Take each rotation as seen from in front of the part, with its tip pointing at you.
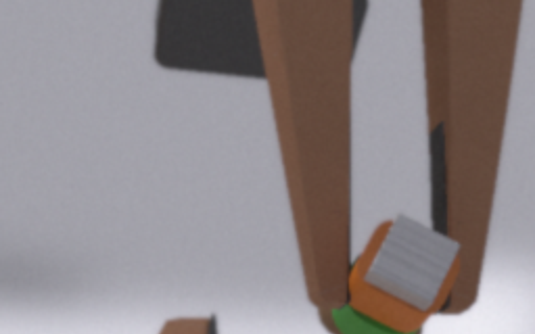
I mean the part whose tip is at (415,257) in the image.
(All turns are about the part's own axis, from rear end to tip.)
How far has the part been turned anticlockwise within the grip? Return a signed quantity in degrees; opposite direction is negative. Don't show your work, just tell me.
-27
